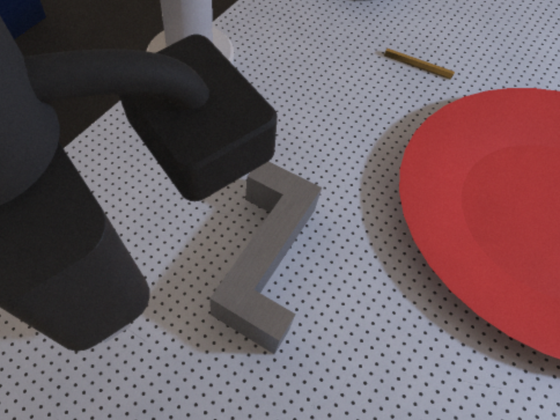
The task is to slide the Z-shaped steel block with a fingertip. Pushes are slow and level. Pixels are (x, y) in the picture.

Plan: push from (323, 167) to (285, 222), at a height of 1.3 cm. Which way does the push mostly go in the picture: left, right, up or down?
down

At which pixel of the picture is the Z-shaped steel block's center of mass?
(267, 250)

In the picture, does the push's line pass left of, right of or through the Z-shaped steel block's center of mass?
Through it

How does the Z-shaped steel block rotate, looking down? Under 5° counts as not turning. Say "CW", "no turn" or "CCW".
no turn
